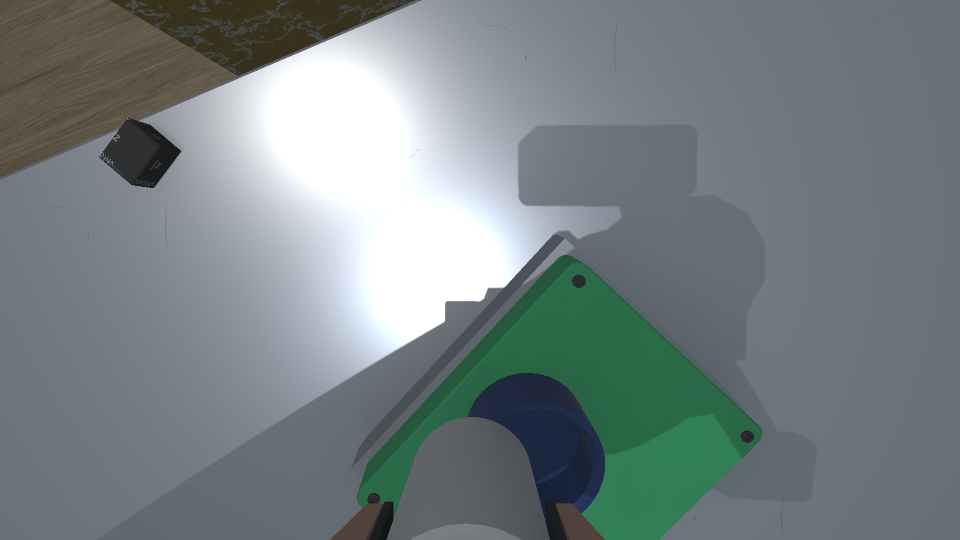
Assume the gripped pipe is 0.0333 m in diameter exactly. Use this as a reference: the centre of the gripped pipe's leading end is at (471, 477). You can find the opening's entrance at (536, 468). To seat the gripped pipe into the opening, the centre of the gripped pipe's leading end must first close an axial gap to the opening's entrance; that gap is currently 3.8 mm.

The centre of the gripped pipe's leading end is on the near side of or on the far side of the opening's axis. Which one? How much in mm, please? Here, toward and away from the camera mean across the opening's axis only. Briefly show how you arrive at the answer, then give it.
Tip at (471, 477), opening at (536, 468)
Gap along the axis ≈ 3.8 mm
Pushed straight in, it lands at (471, 469)
Its miss has a component of 10.7 px to the near side
Scale that way ≈ 3.21 px/mm
Offset = 10.7 / 3.21 = 3.3 mm
Answer: Near side, 3.3 mm
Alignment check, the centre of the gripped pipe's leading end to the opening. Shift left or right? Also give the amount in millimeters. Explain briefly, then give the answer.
Tip at (471, 477), opening at (536, 468)
Gap along the axis ≈ 3.8 mm
Pushed straight in, it lands at (471, 469)
Its miss has a component of 64.3 px left
Scale that way ≈ 3.5 px/mm
Offset = 64.3 / 3.5 = 18.4 mm
Answer: Right, 18.4 mm
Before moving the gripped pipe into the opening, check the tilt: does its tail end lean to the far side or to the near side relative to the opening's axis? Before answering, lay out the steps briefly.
If it were straight, the gripped pipe would be seen about 32° from end-on
It's seen about 23° from end-on
Its tail end leans 32 - 23 = 9° to the near side, so its tip points to the far side
Answer: Near side
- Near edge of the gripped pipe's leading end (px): (462, 418)
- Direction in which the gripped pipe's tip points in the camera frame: [0.00, 0.00, 1.00]
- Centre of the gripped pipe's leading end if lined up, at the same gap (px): (538, 476)
